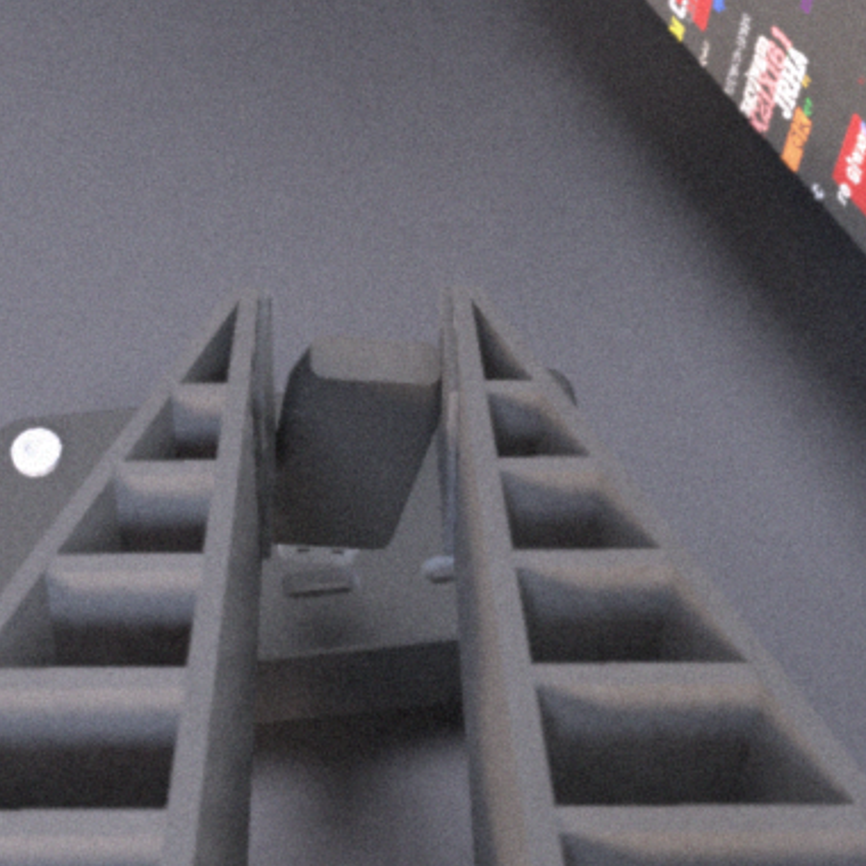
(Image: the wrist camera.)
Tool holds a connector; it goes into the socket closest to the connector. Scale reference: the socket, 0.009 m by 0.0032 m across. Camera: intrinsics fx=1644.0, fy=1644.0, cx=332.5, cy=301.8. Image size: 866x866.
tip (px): (316, 552)
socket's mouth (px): (319, 583)
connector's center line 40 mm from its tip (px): (372, 369)
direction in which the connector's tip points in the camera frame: [-0.13, 0.52, 0.85]
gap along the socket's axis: 7.1 mm
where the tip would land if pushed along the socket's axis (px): (318, 583)
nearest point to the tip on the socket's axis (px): (317, 552)
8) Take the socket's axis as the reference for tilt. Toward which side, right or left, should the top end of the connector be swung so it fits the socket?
left
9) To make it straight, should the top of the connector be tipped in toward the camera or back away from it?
It should be tipped 6 degrees back away from the camera.
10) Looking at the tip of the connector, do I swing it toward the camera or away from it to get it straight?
Toward
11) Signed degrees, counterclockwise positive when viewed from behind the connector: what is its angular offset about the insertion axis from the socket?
-6
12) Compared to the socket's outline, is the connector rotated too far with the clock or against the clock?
with
